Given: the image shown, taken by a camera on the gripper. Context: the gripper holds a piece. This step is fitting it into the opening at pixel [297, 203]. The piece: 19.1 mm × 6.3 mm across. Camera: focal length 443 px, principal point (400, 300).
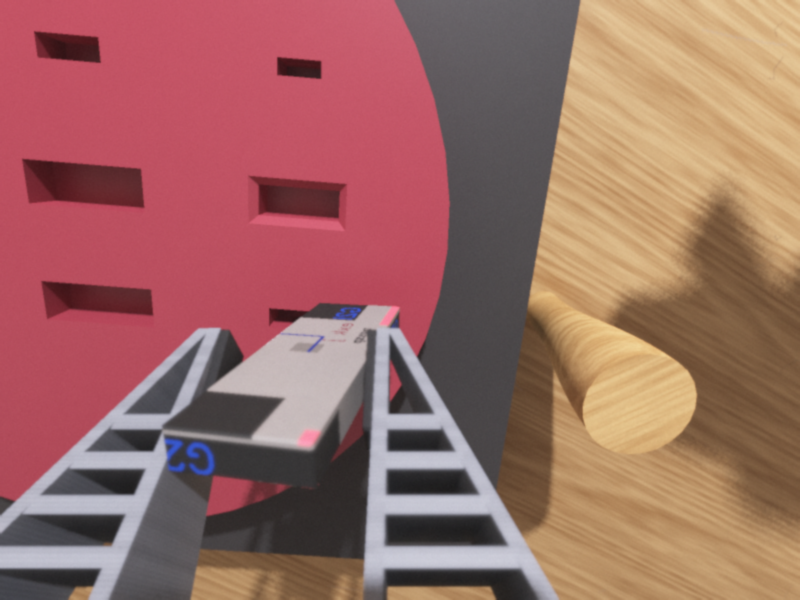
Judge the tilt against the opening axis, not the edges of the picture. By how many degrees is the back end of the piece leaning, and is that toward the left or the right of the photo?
10.3°, toward the left.
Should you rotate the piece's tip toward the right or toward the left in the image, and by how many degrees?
Toward the left, 10.3°
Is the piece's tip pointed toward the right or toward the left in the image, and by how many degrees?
Toward the right, 10.3°
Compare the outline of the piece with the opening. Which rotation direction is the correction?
Clockwise
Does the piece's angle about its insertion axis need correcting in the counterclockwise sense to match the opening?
No.
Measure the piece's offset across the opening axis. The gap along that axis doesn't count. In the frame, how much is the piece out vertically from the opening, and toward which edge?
24.9 mm, toward the bottom edge
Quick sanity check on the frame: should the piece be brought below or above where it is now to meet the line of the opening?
Above
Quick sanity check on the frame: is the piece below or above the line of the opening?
Below
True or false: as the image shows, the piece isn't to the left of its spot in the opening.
True
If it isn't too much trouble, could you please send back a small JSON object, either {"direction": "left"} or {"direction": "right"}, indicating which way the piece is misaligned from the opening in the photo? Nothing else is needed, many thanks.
{"direction": "right"}
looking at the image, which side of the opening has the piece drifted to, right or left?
right
